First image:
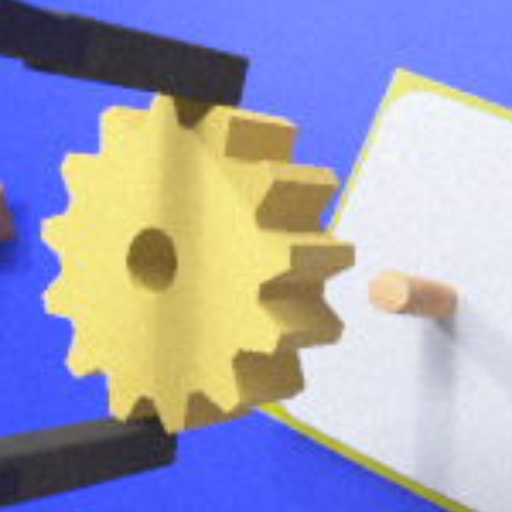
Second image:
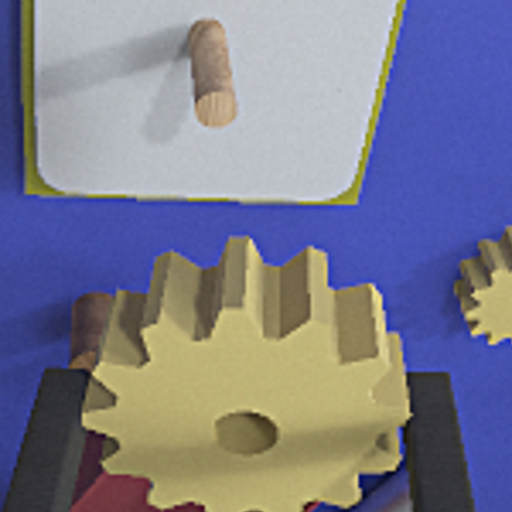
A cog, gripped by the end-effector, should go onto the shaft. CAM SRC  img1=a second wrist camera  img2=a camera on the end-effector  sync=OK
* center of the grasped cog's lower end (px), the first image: x=221, y=260
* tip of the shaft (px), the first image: x=388, y=291
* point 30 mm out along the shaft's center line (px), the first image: x=336, y=282
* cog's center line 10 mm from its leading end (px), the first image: x=181, y=261
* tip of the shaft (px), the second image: x=216, y=110
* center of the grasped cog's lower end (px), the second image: x=249, y=358
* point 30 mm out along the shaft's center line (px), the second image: x=226, y=188
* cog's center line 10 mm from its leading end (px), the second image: x=247, y=401
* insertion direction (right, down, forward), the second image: [-0.12, -0.60, 0.79]
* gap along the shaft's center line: 76.9 mm
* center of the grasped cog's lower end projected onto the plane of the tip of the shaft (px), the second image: x=216, y=110
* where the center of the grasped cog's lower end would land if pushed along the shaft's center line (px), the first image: x=388, y=291
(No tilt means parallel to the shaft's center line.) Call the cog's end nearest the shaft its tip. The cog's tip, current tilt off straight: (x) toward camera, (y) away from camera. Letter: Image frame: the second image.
y
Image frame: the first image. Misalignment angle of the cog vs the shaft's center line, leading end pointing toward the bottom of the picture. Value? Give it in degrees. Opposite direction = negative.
-7
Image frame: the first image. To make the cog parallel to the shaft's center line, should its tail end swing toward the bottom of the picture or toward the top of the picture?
up
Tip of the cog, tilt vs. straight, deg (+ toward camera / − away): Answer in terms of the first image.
7°
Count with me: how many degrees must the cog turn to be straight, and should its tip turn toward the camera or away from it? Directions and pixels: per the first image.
7 degrees, away from the camera.
